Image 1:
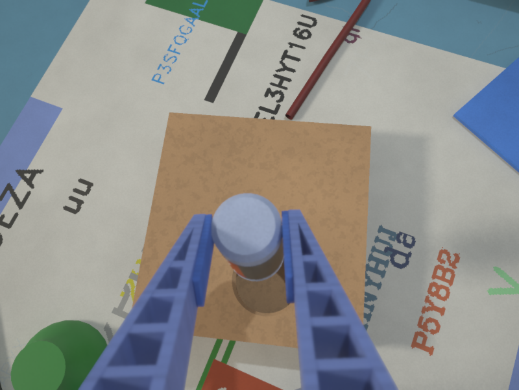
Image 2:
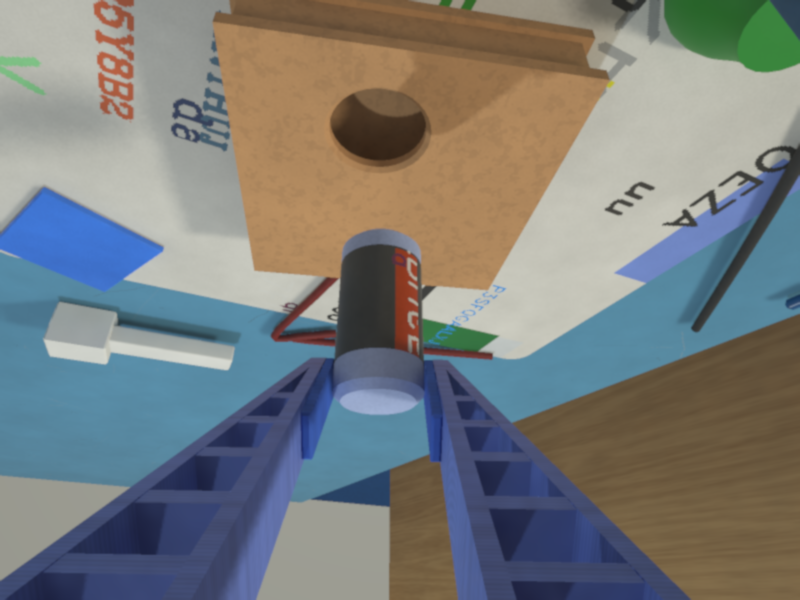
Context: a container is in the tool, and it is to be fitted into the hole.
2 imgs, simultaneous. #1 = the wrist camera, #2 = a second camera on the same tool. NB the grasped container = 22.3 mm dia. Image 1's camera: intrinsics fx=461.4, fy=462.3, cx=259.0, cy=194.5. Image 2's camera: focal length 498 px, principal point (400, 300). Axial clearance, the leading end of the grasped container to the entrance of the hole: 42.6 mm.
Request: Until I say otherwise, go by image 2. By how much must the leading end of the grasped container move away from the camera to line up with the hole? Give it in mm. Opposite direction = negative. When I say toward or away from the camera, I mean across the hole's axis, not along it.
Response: -4.3
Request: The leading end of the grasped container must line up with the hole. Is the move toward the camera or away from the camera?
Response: Toward
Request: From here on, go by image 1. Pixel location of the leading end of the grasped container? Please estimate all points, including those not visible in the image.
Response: (256, 254)
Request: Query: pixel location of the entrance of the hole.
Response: (267, 279)
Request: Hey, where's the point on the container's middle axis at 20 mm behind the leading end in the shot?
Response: (252, 243)
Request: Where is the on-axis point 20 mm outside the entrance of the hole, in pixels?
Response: (264, 273)
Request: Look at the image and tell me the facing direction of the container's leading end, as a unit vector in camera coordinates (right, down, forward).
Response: [0.07, 0.31, 0.95]
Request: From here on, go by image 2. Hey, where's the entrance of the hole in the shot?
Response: (377, 134)
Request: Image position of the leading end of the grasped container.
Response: (381, 248)
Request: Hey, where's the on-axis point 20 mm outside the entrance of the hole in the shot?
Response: (376, 179)
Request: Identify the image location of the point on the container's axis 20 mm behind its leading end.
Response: (380, 309)
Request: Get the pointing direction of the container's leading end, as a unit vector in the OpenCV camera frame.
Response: [0.00, -0.86, 0.51]
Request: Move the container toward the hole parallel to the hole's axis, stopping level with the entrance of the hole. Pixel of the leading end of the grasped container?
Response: (384, 144)
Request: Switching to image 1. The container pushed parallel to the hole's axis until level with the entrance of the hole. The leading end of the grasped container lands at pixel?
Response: (262, 270)
